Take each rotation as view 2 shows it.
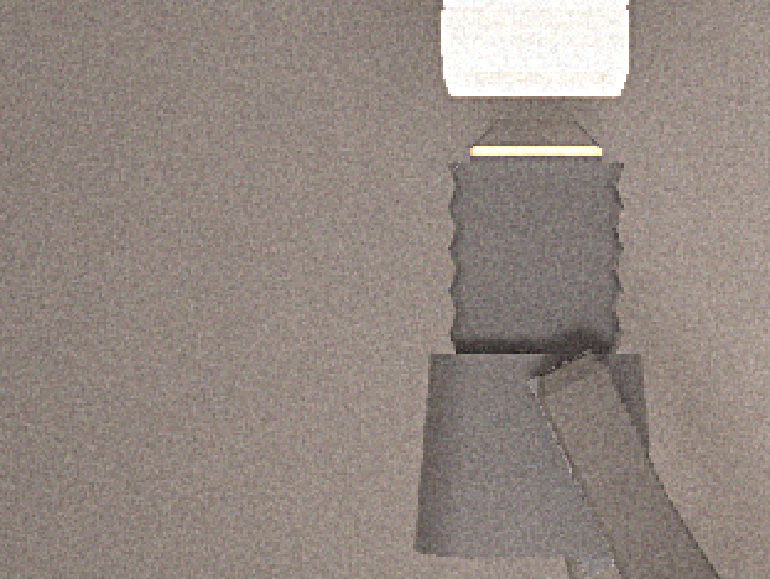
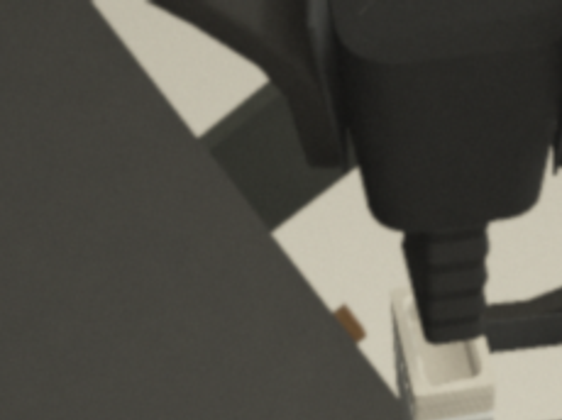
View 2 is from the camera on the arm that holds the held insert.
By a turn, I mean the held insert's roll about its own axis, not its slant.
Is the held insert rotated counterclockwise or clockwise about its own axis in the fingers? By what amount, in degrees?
Counterclockwise, 12°

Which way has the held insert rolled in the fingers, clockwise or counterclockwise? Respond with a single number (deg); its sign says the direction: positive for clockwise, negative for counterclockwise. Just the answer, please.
-12
